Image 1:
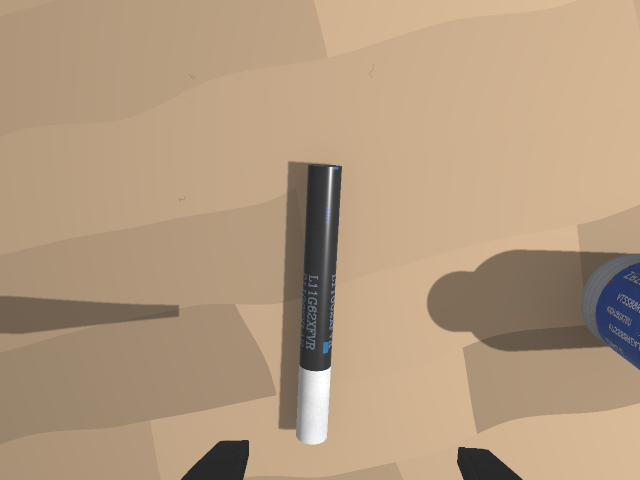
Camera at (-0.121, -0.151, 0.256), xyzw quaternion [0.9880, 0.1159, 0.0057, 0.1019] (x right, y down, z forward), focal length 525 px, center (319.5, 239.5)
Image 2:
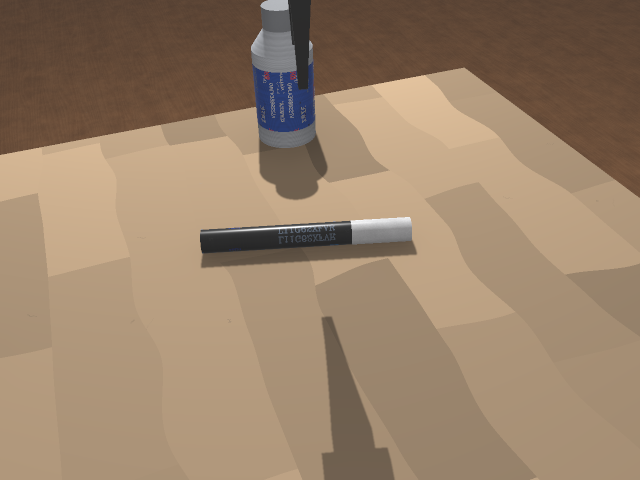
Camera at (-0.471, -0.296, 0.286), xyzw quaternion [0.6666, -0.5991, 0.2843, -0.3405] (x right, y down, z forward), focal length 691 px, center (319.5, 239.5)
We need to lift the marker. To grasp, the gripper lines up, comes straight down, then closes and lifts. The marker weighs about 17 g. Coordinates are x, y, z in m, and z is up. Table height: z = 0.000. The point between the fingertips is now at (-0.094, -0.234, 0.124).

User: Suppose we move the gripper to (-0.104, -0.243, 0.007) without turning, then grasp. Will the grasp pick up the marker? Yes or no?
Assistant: Yes

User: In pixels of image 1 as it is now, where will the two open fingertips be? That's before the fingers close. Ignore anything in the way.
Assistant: (259, 321) and (375, 325)

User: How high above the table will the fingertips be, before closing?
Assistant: 0.007 m
